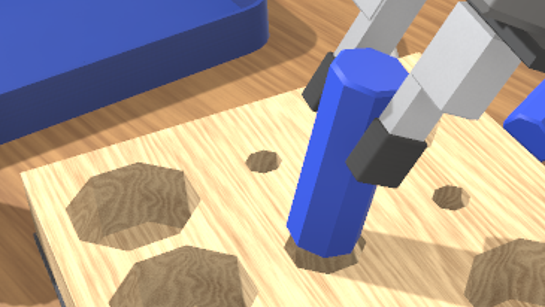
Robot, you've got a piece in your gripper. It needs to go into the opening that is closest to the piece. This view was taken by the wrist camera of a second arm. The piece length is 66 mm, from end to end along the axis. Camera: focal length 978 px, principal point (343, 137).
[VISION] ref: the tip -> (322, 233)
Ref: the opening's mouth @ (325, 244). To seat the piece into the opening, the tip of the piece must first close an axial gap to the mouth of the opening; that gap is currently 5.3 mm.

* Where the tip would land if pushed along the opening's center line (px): (322, 245)
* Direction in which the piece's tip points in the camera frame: [-0.23, 0.77, 0.60]
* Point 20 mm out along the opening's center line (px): (323, 199)
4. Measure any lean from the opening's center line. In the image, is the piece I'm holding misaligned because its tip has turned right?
No
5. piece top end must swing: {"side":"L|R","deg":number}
{"side":"L","deg":14}
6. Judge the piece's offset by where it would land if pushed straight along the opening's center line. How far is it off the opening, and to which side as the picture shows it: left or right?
0.8 mm to the left
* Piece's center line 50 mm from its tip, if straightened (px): (319, 109)
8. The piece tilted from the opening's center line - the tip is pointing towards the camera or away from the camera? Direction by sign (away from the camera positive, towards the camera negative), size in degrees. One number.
0
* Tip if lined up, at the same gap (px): (324, 232)
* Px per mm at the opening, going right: 3.0
